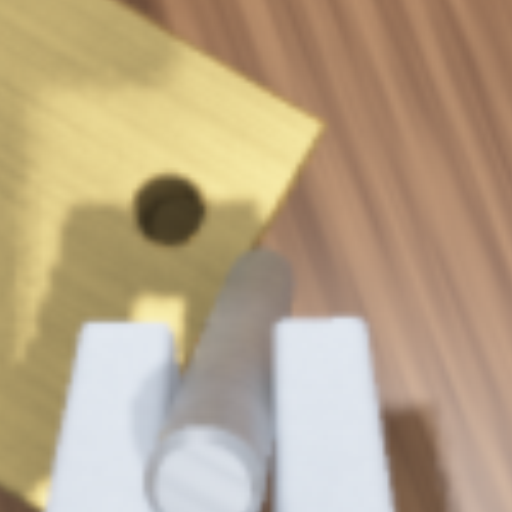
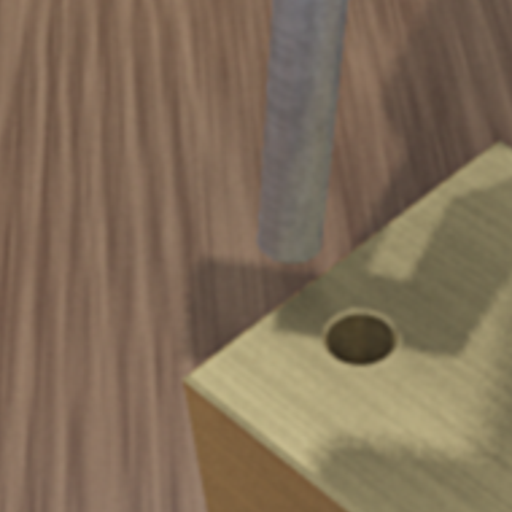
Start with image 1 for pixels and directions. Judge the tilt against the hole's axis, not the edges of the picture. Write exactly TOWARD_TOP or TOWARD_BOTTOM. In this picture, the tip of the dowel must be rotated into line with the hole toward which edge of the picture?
TOWARD_BOTTOM

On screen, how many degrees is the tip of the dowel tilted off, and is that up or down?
11.2°, up

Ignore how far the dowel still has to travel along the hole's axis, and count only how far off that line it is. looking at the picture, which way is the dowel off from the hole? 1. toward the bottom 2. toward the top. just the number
1

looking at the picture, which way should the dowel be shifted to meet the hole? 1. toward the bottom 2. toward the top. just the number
2

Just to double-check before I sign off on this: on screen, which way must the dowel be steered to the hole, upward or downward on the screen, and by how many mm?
Upward, 7.7 mm

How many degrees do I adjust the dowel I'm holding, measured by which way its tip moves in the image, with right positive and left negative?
-3.9°

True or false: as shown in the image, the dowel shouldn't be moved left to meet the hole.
False

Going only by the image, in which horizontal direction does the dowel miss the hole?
Rightward

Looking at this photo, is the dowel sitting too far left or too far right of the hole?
It's sitting too far right.
